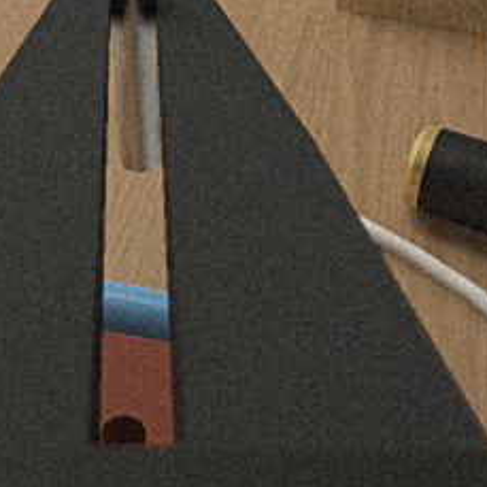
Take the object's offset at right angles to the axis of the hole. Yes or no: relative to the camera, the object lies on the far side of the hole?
Yes

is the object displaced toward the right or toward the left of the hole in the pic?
toward the right
